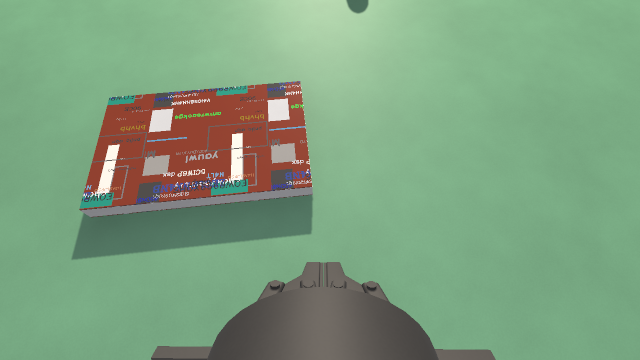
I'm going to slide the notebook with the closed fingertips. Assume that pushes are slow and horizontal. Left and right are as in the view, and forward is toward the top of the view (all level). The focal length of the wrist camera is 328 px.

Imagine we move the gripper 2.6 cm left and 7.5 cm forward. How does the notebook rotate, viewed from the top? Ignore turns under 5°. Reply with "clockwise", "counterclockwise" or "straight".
counterclockwise

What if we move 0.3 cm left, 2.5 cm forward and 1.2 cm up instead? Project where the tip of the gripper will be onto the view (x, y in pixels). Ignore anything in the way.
(317, 217)

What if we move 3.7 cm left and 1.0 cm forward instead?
(254, 251)
